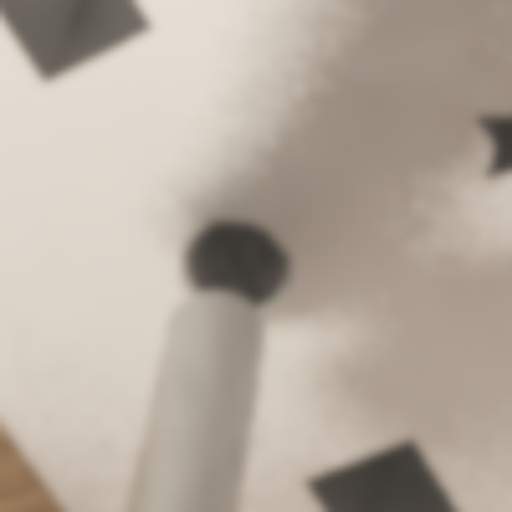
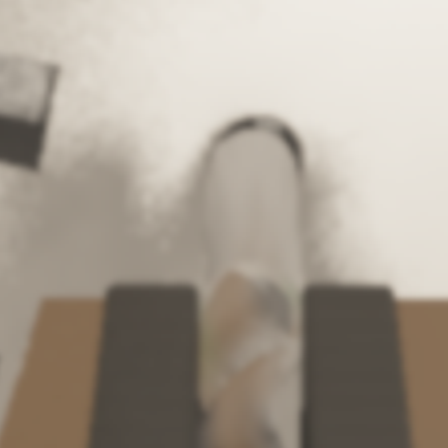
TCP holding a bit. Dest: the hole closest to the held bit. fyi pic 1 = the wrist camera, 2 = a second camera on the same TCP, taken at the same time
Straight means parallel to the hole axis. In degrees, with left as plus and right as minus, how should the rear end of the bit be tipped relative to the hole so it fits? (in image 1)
+2°
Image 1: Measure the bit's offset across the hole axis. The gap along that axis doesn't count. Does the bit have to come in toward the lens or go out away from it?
in
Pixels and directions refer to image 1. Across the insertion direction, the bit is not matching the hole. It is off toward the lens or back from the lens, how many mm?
Back from the lens, 1 mm.
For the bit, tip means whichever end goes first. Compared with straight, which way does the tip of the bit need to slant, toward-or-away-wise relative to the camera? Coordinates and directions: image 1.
Toward the camera
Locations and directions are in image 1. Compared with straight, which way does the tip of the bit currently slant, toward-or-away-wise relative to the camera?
Away from the camera
